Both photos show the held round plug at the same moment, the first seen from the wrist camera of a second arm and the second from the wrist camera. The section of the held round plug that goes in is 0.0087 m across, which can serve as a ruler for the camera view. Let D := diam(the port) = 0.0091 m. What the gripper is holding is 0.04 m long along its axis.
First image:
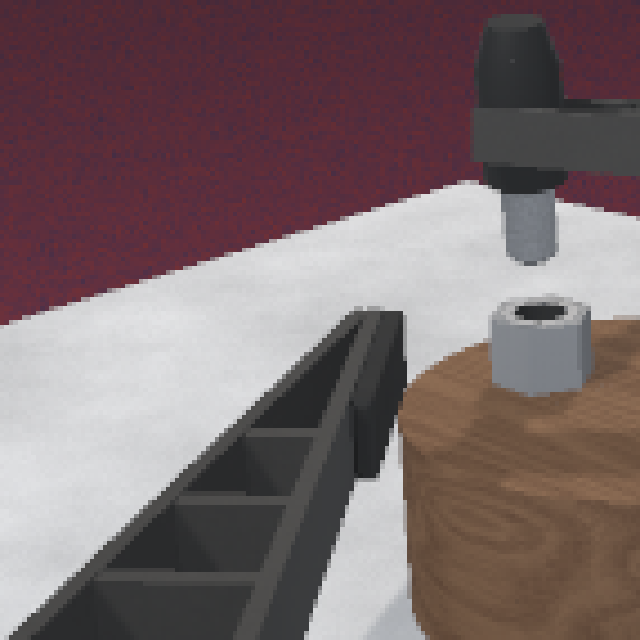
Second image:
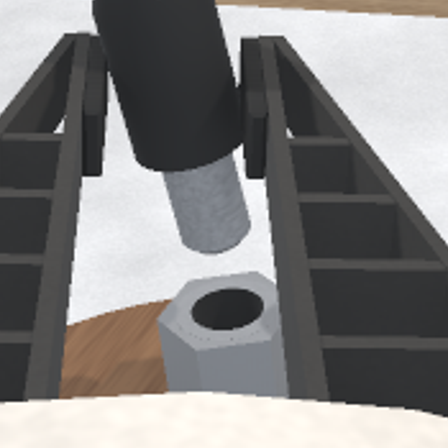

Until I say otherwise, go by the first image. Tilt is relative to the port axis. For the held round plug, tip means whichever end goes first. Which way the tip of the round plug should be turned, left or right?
It should be turned to the left.
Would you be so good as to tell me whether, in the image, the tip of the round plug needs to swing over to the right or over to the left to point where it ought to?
It needs to swing 2° over to the left.
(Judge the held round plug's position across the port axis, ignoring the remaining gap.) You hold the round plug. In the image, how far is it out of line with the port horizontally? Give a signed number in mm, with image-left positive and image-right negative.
+0.9 mm
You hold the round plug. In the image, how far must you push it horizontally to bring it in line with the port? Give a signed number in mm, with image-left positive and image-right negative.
-0.9 mm
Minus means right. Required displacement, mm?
-0.9 mm
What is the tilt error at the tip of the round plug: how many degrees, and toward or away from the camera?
6° away from the camera
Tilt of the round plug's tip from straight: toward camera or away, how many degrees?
Away, 6°
